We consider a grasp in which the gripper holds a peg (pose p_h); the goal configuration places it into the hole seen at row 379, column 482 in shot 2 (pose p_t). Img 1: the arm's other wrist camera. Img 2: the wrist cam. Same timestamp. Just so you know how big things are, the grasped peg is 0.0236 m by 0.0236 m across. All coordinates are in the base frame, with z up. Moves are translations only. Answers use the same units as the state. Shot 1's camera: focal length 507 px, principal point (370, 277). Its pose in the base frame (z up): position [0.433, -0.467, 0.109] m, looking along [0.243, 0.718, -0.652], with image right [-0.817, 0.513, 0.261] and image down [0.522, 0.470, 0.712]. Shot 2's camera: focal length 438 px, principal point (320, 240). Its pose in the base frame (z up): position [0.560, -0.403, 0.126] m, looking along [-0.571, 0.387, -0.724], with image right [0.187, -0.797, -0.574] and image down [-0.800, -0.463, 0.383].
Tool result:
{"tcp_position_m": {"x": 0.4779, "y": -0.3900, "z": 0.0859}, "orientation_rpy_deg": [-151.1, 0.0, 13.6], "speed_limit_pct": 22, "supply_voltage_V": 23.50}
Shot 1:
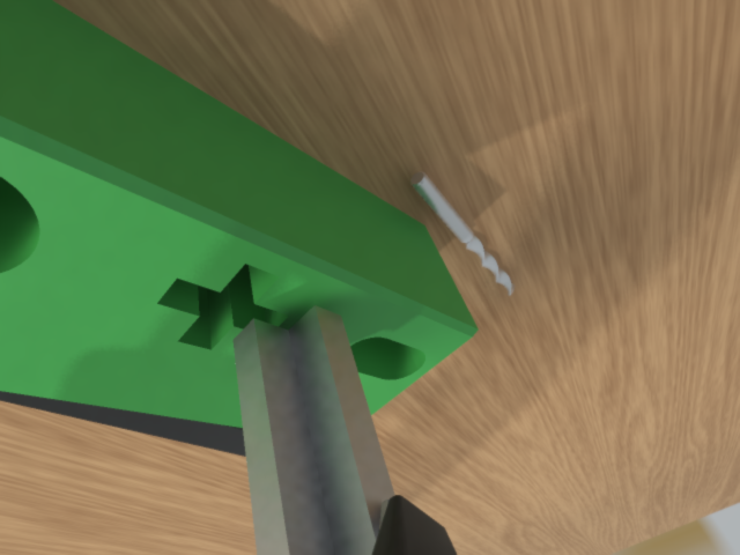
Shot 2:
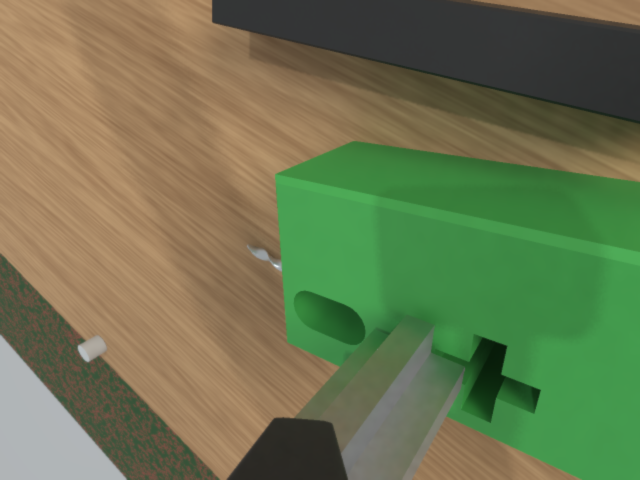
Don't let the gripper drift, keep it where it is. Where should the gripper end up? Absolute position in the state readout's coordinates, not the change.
{"x": 0.4779, "y": -0.3900, "z": 0.0859}
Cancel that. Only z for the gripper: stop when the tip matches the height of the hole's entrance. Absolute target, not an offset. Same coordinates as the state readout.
{"x": 0.4779, "y": -0.3900, "z": 0.0843}
